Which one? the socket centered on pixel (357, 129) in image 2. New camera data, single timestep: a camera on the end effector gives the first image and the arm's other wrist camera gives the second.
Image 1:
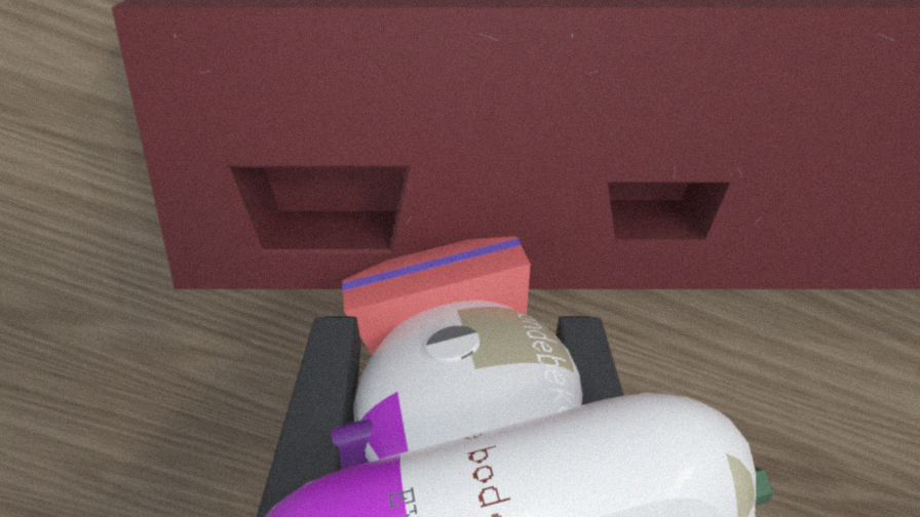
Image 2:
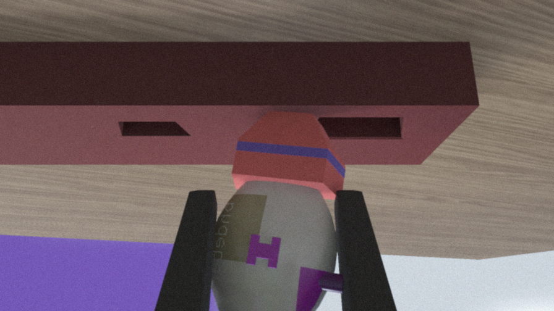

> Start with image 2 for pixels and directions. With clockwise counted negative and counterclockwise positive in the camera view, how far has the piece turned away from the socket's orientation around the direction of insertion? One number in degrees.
+11°

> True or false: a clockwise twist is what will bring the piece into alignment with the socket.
True

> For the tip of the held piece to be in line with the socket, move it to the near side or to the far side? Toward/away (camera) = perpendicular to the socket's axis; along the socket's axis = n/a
far side

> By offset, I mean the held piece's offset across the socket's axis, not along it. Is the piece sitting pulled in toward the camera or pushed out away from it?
Pulled in toward the camera, 13.7 mm.

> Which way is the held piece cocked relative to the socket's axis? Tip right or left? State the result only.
right

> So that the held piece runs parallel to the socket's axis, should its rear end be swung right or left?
right
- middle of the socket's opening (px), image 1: (321, 211)
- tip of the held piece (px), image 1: (431, 268)
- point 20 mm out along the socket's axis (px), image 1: (302, 266)
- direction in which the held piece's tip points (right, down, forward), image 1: [-0.16, -0.48, 0.86]
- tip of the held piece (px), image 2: (293, 118)
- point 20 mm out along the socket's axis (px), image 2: (361, 192)
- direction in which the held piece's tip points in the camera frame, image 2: [0.16, -0.94, 0.30]
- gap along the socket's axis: 1.3 mm
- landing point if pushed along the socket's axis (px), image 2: (293, 113)
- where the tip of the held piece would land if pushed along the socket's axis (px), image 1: (432, 264)
